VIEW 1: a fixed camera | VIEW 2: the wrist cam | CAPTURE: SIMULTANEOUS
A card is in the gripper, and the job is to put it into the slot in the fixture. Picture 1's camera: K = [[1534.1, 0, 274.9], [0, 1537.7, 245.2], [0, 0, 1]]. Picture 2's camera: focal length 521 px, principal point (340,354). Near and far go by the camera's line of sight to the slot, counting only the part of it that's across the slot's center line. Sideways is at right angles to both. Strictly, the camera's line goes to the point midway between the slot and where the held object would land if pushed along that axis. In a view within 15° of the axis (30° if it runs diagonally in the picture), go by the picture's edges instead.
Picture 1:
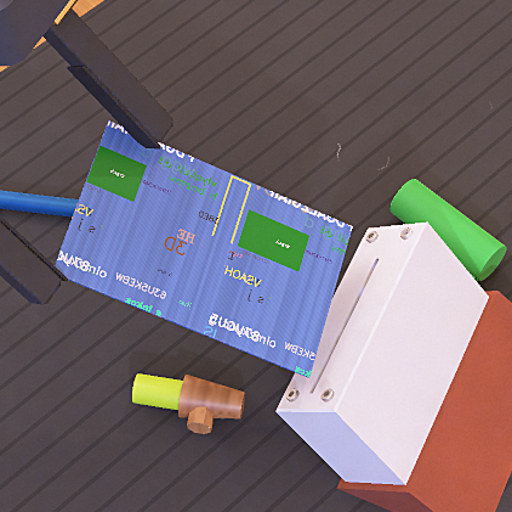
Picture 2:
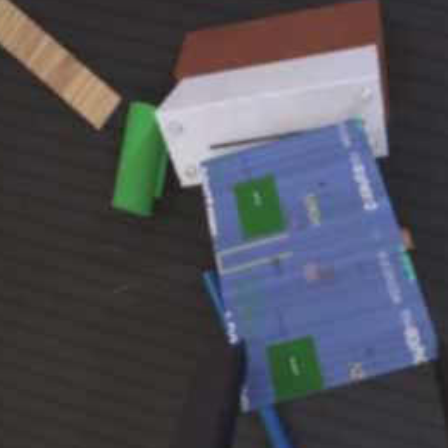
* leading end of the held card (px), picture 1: (331,300)
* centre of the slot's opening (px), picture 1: (345,324)
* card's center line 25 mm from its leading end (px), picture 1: (260,270)
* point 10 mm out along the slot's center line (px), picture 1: (327,305)
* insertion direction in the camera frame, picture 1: [0.58, 0.63, 0.51]
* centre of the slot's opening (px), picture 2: (285,135)
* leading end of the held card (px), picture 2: (279,139)
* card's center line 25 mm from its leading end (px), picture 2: (295,200)
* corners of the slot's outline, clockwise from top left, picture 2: (210,145), (362,121), (362,125), (212,149)
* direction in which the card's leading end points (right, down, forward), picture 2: [-0.24, -0.90, 0.37]
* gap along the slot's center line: 12 mm
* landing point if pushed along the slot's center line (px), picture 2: (283,126)
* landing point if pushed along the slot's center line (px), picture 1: (352,323)
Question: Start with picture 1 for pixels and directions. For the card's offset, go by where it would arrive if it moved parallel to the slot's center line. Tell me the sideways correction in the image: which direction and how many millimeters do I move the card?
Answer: Left, 2 mm
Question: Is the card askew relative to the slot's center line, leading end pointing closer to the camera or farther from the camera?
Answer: closer
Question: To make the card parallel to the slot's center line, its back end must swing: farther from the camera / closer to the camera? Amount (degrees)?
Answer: 17° closer
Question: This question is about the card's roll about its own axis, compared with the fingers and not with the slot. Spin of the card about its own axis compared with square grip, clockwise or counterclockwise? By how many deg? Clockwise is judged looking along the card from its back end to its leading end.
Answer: 7° counterclockwise
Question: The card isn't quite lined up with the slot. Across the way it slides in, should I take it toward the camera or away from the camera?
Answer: away
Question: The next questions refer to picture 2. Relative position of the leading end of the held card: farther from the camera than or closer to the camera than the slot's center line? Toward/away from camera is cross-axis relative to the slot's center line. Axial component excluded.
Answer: closer
